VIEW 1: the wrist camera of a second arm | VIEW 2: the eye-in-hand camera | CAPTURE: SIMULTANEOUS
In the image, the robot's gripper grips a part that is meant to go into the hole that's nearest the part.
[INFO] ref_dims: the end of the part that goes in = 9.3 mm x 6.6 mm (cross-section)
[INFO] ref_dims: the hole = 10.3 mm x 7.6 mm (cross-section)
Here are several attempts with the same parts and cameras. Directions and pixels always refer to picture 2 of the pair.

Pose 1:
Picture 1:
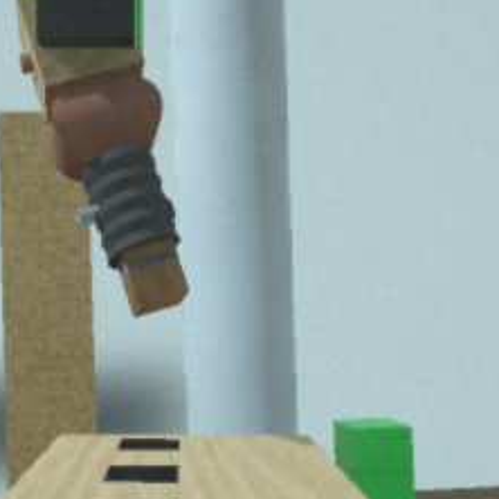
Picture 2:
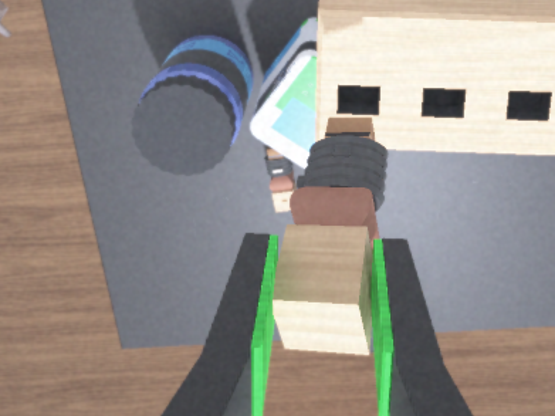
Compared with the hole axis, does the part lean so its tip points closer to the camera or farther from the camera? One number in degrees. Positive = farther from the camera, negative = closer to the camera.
-17
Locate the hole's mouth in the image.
(358, 100)
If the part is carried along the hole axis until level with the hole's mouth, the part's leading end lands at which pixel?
(350, 94)
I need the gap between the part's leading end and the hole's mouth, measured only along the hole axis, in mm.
17 mm

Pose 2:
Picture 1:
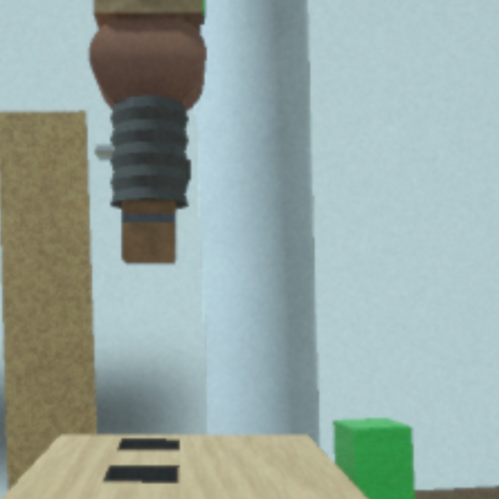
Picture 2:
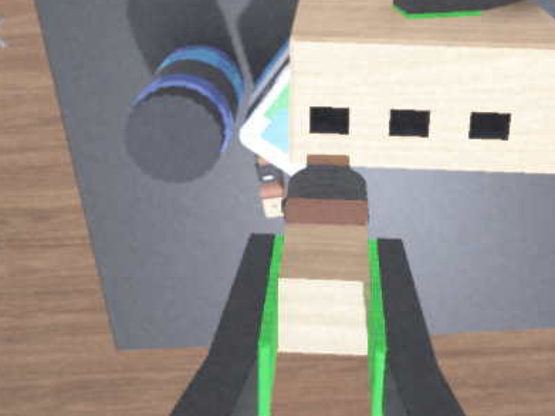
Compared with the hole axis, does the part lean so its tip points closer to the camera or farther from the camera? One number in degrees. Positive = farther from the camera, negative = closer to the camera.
0
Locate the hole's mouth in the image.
(329, 120)
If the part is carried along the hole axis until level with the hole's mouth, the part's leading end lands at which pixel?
(329, 120)
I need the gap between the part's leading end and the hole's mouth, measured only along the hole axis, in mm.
23 mm

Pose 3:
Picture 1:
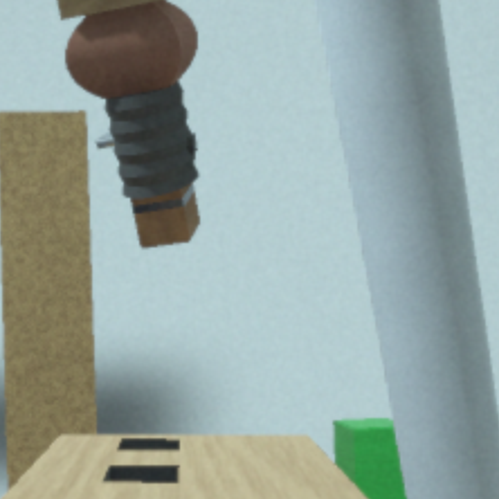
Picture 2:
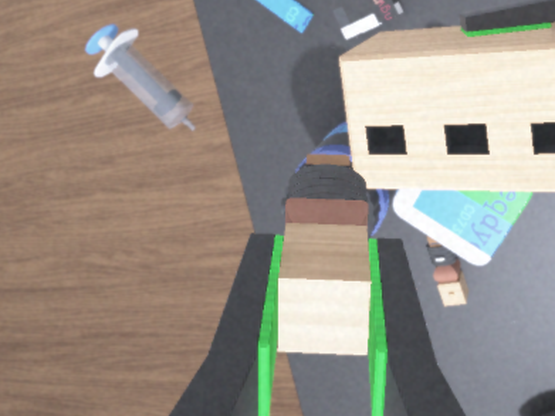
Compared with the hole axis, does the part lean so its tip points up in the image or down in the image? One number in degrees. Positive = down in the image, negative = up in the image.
-8
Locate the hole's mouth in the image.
(385, 139)
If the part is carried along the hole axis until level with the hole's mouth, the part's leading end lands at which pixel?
(363, 130)
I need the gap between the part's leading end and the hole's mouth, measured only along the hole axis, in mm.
27 mm
